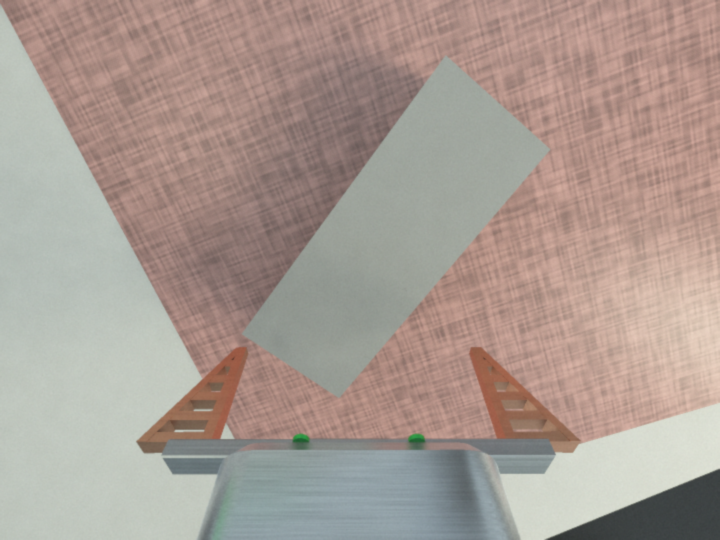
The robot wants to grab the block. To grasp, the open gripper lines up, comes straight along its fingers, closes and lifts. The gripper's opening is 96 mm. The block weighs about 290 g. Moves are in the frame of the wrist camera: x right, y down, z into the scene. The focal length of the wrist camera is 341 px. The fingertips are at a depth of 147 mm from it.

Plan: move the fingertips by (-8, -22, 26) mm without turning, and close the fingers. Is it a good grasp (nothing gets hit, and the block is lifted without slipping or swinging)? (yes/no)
no

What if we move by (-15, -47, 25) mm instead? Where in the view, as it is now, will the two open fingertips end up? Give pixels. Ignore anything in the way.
(233, 246) and (423, 246)

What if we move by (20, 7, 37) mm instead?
(307, 347) and (484, 347)

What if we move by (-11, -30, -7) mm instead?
(215, 281) and (448, 281)

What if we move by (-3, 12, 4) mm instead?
(244, 376) and (460, 376)
